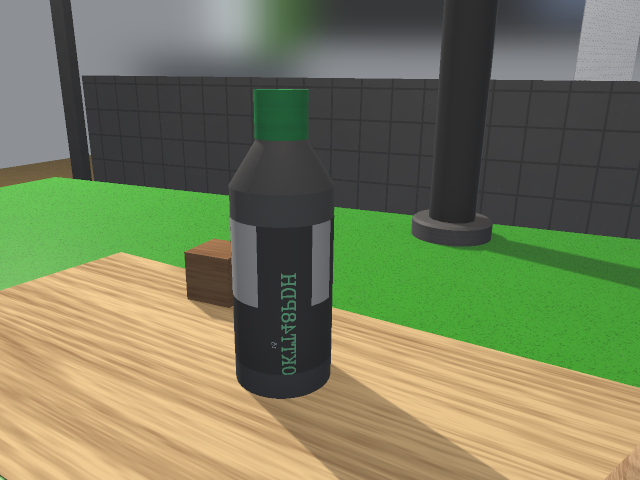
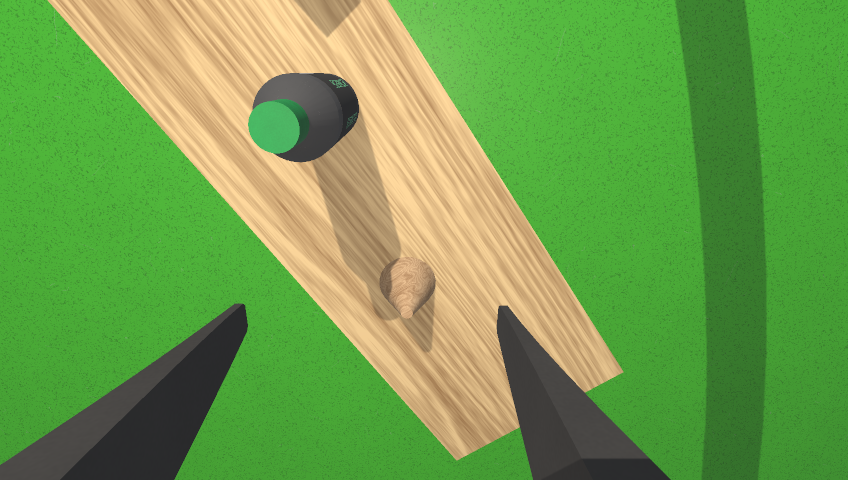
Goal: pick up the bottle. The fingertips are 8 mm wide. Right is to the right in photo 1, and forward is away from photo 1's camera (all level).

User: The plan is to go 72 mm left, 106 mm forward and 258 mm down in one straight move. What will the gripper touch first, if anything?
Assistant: Nothing
